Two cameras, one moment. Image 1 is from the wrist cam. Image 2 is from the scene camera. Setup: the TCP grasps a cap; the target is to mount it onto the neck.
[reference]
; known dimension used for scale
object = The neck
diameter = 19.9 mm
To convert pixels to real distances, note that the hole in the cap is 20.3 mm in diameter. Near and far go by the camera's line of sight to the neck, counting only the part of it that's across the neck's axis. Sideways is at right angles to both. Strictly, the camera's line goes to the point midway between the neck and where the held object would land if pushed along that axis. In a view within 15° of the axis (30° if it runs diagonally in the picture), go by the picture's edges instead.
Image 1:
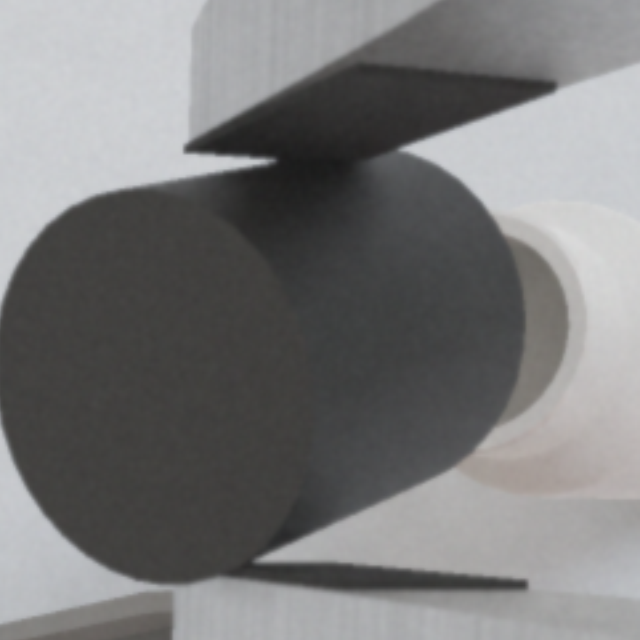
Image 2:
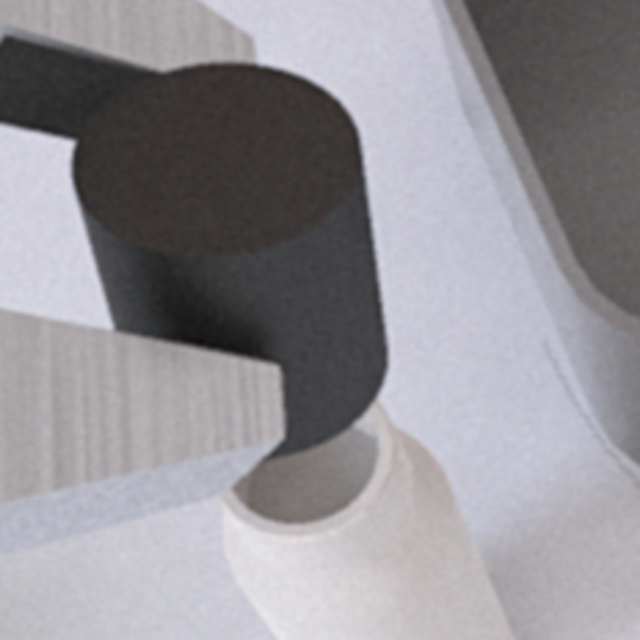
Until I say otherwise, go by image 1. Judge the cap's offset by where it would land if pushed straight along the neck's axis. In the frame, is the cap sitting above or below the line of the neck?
Below
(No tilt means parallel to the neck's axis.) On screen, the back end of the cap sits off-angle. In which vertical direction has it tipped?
Down
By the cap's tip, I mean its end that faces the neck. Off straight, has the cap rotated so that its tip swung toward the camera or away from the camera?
Toward the camera
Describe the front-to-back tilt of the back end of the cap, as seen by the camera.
Leaning away from the camera
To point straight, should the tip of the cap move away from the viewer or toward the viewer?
away
